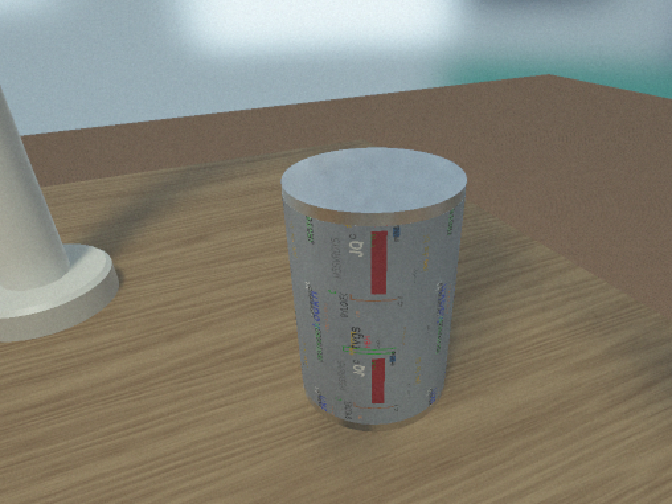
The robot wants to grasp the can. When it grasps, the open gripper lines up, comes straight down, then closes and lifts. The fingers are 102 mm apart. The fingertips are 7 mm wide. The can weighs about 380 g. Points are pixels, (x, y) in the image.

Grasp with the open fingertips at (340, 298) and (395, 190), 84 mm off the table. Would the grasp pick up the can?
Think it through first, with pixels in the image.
Way in: clear.
The fingers overlap it by 26 mm from their tips.
Width at the pads: 73 mm
Once gripped, the pads press on it head-on.
Weight: about 380 g
Center of mass: (373, 289), 0 mm horizontally from the middle of where it's gripped
The pads can hold that.
Answer: Yes.
